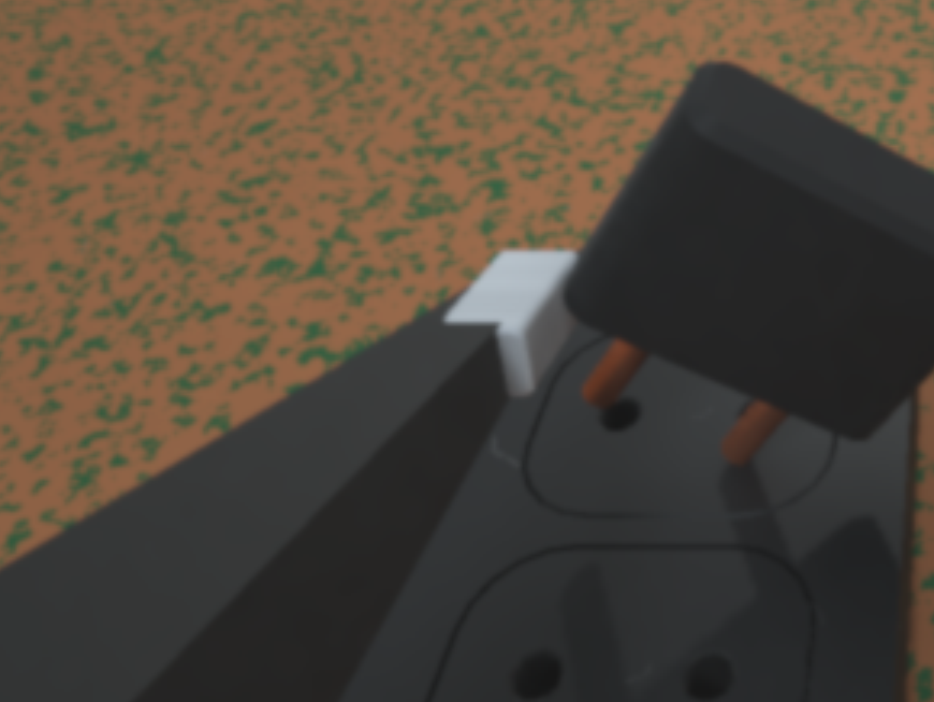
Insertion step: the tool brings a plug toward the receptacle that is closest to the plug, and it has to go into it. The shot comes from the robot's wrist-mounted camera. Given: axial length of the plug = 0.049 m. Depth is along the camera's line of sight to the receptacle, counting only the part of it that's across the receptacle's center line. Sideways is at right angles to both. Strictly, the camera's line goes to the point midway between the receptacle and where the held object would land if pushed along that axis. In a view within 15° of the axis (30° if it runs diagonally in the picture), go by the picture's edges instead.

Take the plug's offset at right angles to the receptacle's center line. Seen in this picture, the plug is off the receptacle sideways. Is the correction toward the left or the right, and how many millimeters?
Toward the right, 3.0 mm
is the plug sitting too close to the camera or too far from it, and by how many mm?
too close to the camera, 6.6 mm
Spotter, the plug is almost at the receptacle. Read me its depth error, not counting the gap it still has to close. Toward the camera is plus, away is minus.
+6.6 mm
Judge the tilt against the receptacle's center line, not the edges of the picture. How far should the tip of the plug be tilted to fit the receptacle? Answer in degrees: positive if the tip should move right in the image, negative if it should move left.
+32°
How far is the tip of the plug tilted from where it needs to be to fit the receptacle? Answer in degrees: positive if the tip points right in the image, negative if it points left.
-32°
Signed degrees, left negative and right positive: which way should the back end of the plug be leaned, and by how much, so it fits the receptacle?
-32°
